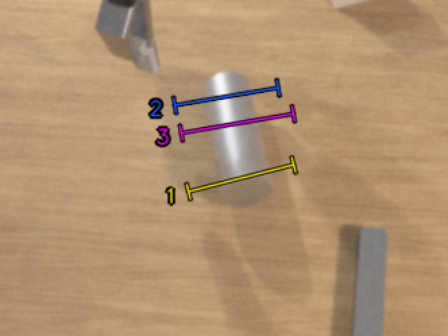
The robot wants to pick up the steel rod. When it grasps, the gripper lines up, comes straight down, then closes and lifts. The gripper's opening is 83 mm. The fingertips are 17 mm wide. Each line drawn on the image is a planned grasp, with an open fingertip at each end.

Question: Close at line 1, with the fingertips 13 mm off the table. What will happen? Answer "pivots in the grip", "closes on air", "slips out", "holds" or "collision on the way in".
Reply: pivots in the grip
